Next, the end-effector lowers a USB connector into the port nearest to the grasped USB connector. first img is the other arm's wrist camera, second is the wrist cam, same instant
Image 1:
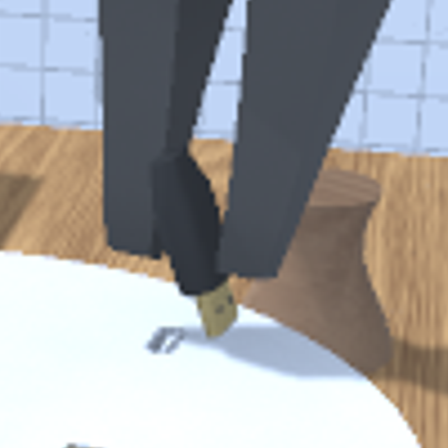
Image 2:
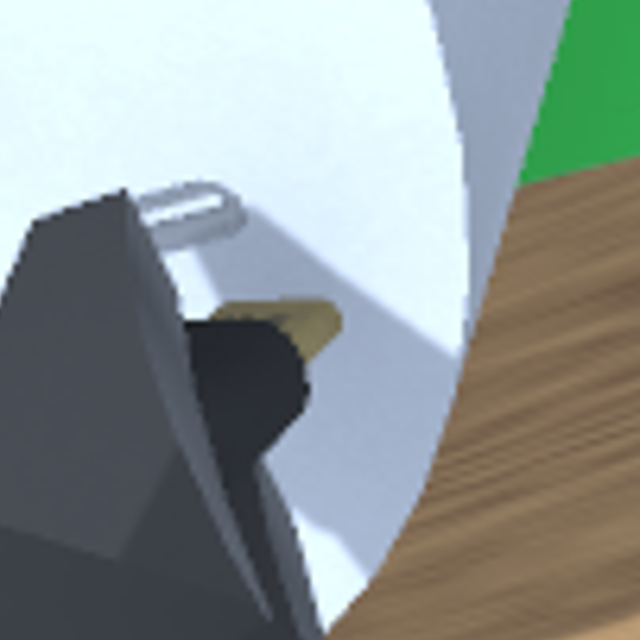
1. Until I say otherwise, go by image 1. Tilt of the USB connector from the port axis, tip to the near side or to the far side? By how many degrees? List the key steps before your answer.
If it were straight, the USB connector would be seen about 67° from end-on
It's seen about 72° from end-on
Its rear end leans 72 - 67 = 5° to the far side, so its tip points to the near side
Answer: Near side, 5 degrees
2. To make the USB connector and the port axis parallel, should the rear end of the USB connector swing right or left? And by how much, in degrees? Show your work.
Tip at (223, 327)
20 mm back along its center line: (181, 196)
If it were straight, that would be at (231, 193)
The difference has a component of 49.1 px left
At about 7.22 px/mm, that's 49.1 / 7.22 = 6.8 mm
Its rear end leans asin(6.8 / 20) = 20° that way, so its tip points right
Answer: Right, 20 degrees
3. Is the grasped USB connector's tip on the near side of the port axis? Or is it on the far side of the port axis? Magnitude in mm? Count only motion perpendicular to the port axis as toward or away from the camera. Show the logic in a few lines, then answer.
Image 1: tip at (223, 327), port at (166, 340)
Image 2: tip at (280, 318), port at (169, 220)
Let g be the gap along the axis, d the offset away from image 1's camera, and s the offset to the right in image 1
s ≈ 8.0 mm
In image 1 it looks 2.2 mm out along the axis: 0.92 g + 0.4 d - 0.01 s = 2.2
In image 2 it looks 2.3 mm out along the axis: 0.72 g - 0.63 d + 0.29 s = 2.3
Solving: g = 1.6 mm, d = 1.9 mm
Answer: Far side, 1.9 mm
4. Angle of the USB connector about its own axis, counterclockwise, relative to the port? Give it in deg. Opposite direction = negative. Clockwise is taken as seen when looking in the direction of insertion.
-9
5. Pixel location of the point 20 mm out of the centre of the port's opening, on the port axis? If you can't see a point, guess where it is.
(172, 206)
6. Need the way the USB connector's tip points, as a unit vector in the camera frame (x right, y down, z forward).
[0.30, 0.91, 0.27]
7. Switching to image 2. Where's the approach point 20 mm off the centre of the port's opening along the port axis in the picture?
(47, 478)
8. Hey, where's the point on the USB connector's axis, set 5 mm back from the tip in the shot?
(240, 354)
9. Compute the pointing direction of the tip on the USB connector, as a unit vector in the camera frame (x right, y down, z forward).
[0.49, -0.21, 0.84]
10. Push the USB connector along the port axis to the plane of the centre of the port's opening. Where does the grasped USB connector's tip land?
(288, 299)
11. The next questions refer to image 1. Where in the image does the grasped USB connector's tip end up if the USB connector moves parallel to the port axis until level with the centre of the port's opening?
(223, 337)
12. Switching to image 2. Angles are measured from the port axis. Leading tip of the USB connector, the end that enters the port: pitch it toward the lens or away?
Toward the lens
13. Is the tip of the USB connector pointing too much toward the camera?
No
